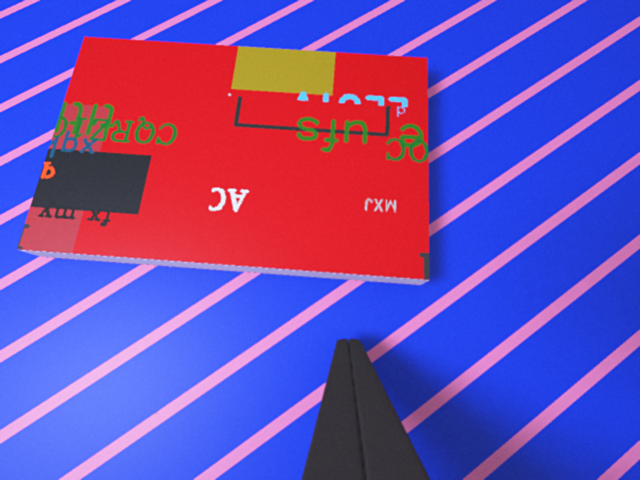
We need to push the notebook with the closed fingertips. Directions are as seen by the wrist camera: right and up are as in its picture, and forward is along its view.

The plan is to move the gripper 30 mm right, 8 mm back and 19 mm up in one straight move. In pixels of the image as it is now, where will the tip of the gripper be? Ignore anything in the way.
[438, 295]

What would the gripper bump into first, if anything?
Nothing

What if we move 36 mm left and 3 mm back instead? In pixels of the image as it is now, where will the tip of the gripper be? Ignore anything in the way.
[246, 348]

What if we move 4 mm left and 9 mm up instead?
[337, 320]

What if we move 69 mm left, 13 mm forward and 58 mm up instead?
[169, 188]

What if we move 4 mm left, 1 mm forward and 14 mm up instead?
[336, 307]
